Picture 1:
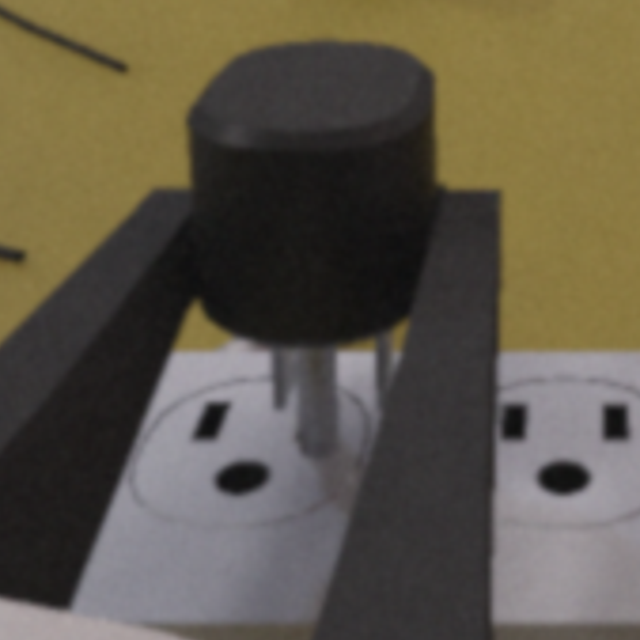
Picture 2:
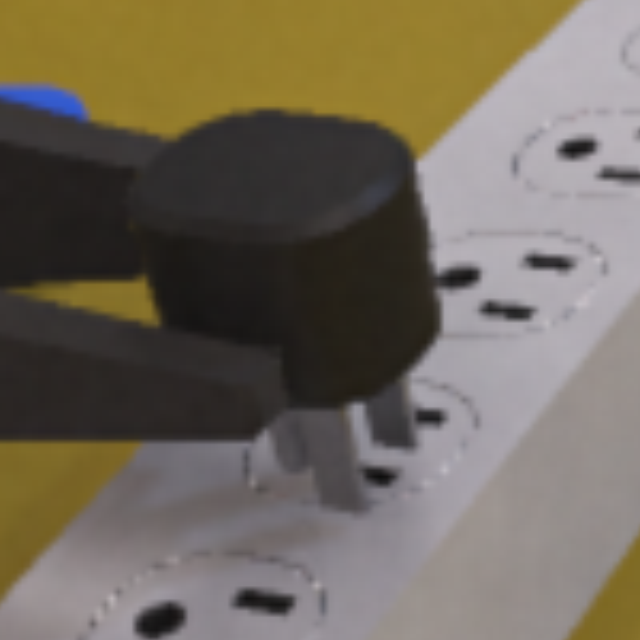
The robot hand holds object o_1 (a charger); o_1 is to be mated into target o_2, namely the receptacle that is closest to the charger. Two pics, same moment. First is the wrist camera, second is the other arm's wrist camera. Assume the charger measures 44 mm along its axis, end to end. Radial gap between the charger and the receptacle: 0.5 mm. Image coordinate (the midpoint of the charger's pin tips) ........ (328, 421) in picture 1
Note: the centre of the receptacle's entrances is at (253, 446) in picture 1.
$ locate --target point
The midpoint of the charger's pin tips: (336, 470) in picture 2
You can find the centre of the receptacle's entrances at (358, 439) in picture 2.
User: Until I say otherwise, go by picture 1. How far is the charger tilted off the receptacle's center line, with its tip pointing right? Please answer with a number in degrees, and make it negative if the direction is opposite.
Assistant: -2
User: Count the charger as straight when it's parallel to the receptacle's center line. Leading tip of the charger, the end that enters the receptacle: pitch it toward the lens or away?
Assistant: Away
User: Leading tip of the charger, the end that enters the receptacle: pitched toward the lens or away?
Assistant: Toward the lens
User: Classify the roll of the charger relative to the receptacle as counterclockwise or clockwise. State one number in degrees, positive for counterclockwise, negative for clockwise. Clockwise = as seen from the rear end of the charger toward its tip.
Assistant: 0
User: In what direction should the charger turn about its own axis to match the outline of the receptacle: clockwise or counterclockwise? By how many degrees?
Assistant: 0°
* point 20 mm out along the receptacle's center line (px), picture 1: (240, 301)
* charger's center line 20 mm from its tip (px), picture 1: (323, 275)
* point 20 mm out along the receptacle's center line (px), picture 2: (326, 307)
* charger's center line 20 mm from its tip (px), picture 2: (305, 339)
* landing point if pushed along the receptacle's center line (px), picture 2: (339, 482)
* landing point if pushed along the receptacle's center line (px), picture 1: (329, 434)
